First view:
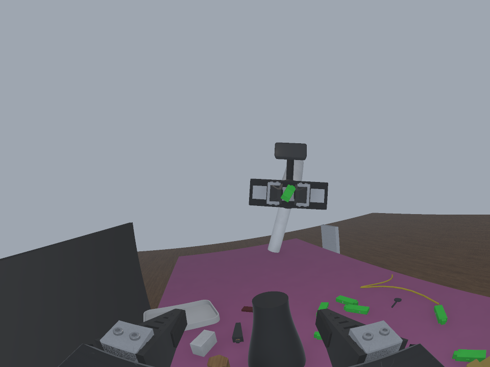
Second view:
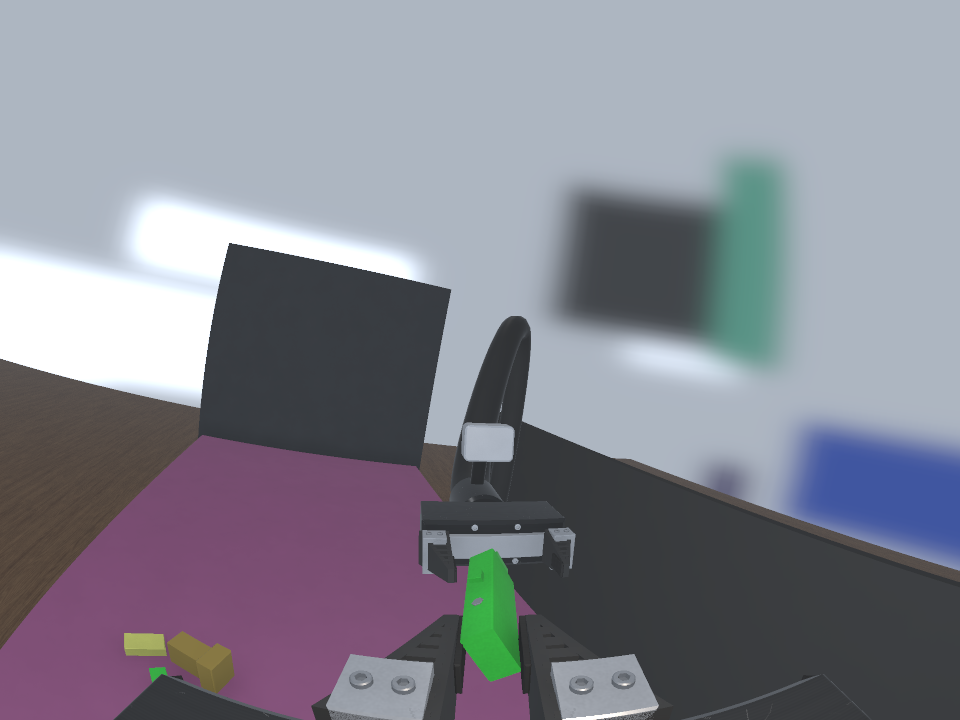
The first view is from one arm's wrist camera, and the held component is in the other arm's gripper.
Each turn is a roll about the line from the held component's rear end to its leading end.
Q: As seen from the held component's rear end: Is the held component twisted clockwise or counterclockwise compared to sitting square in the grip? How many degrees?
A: Counterclockwise, 27°
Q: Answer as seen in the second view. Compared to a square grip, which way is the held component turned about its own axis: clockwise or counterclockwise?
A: Counterclockwise
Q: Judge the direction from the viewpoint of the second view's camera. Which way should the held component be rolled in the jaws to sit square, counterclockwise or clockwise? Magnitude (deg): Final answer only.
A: Clockwise, 27°
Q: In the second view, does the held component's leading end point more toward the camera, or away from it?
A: Away
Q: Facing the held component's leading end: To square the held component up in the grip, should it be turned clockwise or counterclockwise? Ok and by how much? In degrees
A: Counterclockwise, 27°
